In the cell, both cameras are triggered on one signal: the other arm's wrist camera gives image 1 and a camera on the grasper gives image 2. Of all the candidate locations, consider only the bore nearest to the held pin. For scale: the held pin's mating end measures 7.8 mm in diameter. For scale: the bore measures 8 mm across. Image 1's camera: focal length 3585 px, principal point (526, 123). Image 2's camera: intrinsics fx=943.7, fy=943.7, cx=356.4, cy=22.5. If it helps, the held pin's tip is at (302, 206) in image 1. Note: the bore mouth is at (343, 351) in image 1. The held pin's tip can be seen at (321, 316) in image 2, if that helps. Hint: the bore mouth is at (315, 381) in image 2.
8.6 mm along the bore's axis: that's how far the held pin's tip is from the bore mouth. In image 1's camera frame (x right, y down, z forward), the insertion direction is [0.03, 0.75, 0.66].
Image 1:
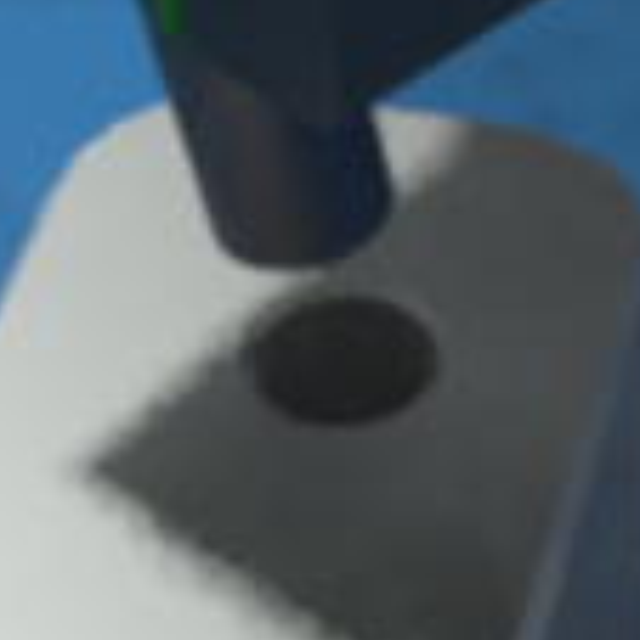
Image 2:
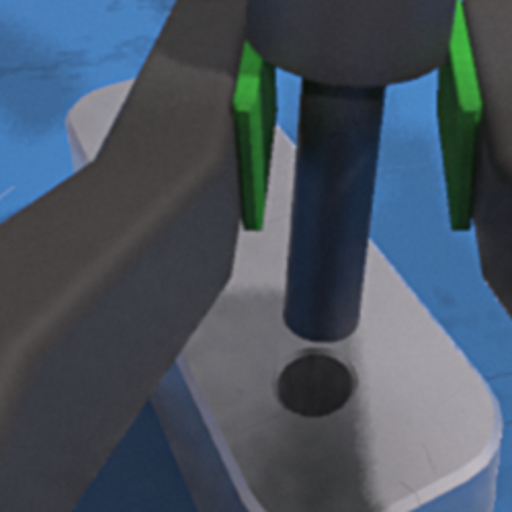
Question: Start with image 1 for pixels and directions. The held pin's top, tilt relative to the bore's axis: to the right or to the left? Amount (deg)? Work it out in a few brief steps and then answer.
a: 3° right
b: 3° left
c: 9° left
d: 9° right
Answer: Bottom at (302, 206)
10 mm back along its center line: (247, 26)
If it were straight, that would be at (284, 19)
The difference has a component of 37.1 px to the left
At about 25.57 px/mm, that's 37.1 / 25.57 = 1.5 mm
Its top leans asin(1.5 / 10) = 9° that way, so its bottom points to the right
Answer: c
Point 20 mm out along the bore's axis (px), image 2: (310, 236)
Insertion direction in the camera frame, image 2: [0.00, 0.87, 0.49]
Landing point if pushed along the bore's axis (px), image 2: (322, 374)
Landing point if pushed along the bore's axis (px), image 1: (316, 353)
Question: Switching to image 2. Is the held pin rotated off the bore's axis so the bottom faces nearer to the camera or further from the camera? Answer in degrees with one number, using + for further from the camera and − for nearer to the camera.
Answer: -6
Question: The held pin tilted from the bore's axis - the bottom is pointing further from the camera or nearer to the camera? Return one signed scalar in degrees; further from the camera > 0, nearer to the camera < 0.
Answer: -6
